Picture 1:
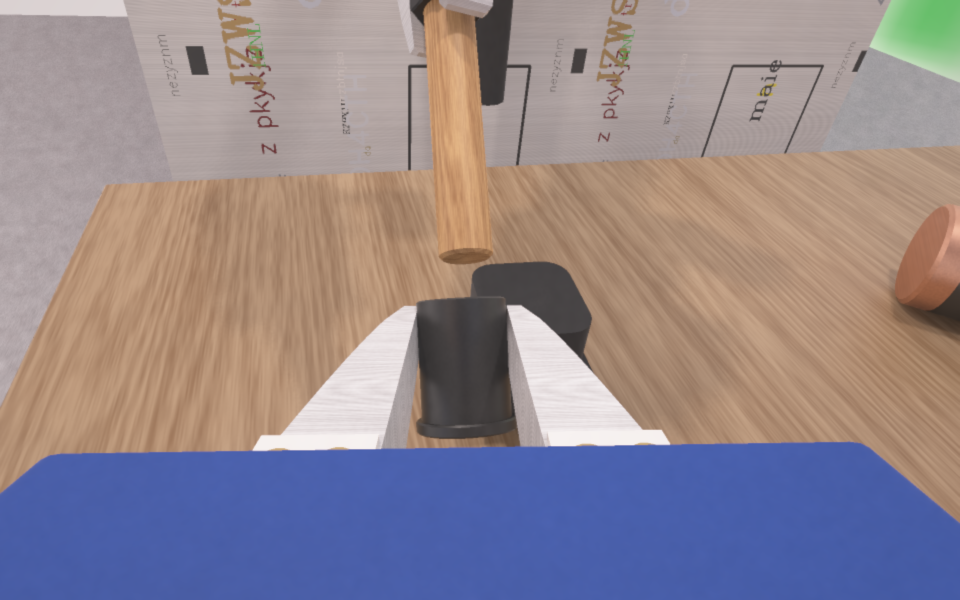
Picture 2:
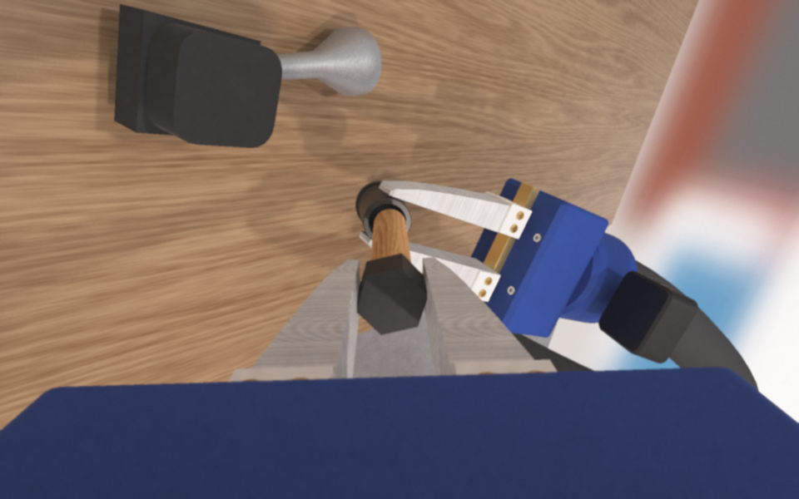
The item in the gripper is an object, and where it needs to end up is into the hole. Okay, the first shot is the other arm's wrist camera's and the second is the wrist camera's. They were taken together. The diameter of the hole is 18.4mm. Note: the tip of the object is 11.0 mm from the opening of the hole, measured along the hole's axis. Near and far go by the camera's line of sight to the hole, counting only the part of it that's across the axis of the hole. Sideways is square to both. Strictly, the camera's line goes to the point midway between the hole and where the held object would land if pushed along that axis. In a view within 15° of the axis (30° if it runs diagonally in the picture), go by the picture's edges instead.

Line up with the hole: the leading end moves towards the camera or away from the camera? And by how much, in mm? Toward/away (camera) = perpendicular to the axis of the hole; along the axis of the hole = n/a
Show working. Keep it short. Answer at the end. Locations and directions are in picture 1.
Picture 1: leading end at (466, 258), hole at (460, 299)
Picture 2: leading end at (389, 224), hole at (387, 222)
Let g be the gap along the axis, d the offset away from picture 1's camera, and s the offset to the right in picture 1
s ≈ 2.0 mm
In picture 1 it looks 10.9 mm out along the axis: 1.0 g - 0.05 d = 10.9
In picture 2 it looks 0.6 mm across the axis (right is positive): -0.69 d + 0.72 s = 0.6
Solving: g = 11.0 mm, d = 1.2 mm
So: Towards, 1.2 mm
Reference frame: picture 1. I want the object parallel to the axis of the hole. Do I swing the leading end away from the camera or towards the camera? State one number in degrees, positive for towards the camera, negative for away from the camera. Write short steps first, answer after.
Leading end at (466, 258)
50 mm back along its center line: (454, 86)
If it were straight, that would be at (456, 75)
The difference has a component of 10.0 px away from the camera
At about 1.54 px/mm, that's 10.0 / 1.54 = 6.5 mm
Its tail end leans asin(6.5 / 50) = 7° that way, so its leading end points towards the camera
So: -7
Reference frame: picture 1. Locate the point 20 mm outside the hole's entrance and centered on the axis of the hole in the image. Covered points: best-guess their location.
(456, 224)
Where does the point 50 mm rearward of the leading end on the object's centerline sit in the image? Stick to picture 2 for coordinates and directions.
(390, 260)
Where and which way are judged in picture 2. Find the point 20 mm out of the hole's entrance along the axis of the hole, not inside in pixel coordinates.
(393, 235)
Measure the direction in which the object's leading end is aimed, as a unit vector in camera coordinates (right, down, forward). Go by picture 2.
[-0.03, -0.31, 0.95]
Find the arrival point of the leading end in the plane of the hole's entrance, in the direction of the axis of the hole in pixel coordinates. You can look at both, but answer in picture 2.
(386, 217)
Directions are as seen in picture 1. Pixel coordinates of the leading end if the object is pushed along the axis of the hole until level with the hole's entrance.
(468, 299)
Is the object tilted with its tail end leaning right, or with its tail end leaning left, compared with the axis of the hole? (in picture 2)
Left
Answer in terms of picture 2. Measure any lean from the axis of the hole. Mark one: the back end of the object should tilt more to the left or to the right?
right
